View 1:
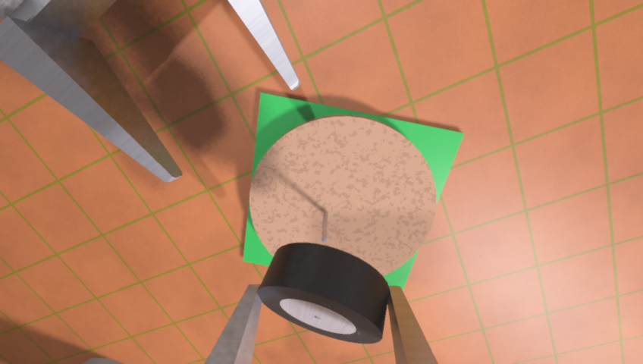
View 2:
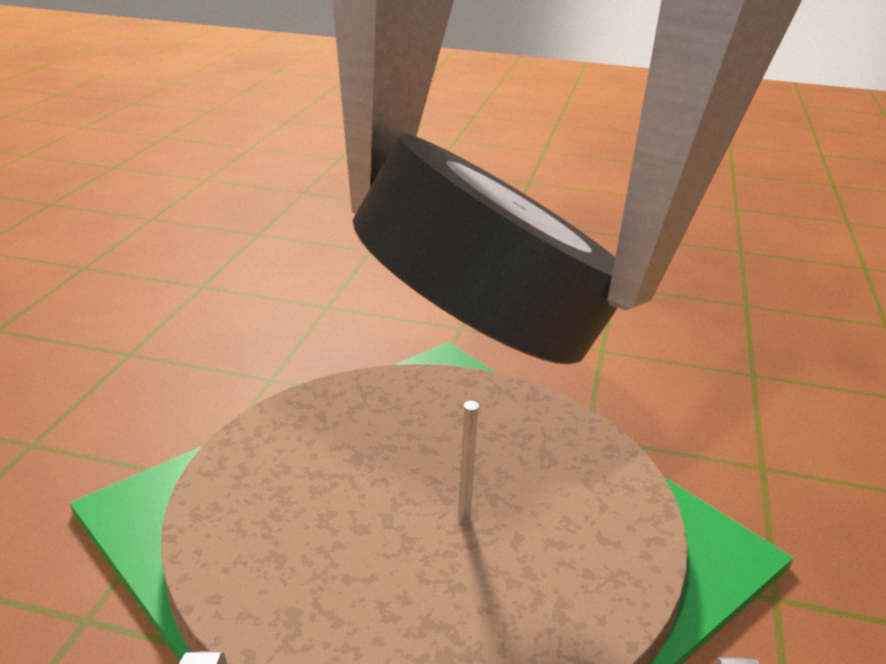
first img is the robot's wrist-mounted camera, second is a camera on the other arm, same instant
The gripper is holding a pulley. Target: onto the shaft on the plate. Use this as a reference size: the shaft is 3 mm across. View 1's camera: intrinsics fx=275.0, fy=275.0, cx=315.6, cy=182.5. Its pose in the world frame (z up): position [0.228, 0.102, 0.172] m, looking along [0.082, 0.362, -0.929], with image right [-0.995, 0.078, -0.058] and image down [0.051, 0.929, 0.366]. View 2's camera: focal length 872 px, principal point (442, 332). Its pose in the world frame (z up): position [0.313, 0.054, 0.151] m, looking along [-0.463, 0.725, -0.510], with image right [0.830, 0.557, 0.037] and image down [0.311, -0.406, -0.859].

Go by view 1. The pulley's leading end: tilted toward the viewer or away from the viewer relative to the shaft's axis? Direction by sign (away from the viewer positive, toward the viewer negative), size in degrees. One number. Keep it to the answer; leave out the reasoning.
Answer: -27

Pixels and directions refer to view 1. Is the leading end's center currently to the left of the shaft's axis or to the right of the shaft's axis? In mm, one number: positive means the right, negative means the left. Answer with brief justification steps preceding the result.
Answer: Leading end at (329, 274), shaft at (324, 239)
Gap along the axis ≈ 26.6 mm
Pushed straight on, it lands at (330, 241)
Its miss has a component of 6.1 px to the right
Scale that way ≈ 1.84 px/mm
Offset = 6.1 / 1.84 = 3.3 mm
Final answer: 3.3

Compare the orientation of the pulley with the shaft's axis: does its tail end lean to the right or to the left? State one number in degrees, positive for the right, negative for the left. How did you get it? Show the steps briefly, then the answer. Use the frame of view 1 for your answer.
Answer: Leading end at (329, 274)
10 mm back along its center line: (323, 295)
If it were straight, that would be at (329, 290)
The difference has a component of 5.9 px to the left
At about 2.35 px/mm, that's 5.9 / 2.35 = 2.5 mm
Its tail end leans asin(2.5 / 10) = 14° that way, so its leading end points to the right
Final answer: -14

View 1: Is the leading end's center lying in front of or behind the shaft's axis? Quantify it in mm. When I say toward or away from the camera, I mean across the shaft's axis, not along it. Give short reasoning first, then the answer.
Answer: View 1: leading end at (329, 274), shaft at (324, 239)
View 2: leading end at (468, 288), shaft at (471, 405)
Let g be the gap along the axis, d the offset away from view 1's camera, and s the offset to the right in view 1
s ≈ 3.3 mm
In view 1 it looks 15.3 mm out along the axis: 0.55 g + 0.84 d - 0.02 s = 15.3
In view 2 it looks 23.2 mm out along the axis: 0.82 g + 0.47 d + 0.34 s = 23.2
Solving: g = 26.3 mm, d = 1.1 mm
Final answer: 1.1 mm behind
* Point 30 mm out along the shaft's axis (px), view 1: (322, 277)
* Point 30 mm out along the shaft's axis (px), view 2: (479, 279)
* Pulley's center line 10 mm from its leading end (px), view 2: (494, 245)
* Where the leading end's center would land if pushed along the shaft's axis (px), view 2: (461, 397)
